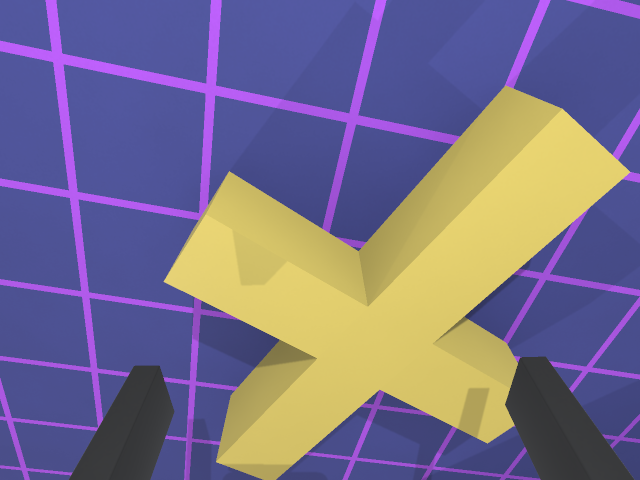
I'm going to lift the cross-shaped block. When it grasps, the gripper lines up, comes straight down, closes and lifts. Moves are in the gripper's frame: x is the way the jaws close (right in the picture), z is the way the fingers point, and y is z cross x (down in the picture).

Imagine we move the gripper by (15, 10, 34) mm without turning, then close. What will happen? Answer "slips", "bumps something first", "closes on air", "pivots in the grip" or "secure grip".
secure grip

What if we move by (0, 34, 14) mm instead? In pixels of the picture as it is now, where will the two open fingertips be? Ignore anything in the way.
(203, 422) and (472, 416)

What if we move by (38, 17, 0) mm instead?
(312, 427) and (632, 420)

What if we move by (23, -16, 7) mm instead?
(251, 325) and (602, 317)

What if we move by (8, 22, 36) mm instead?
(232, 350) and (478, 344)
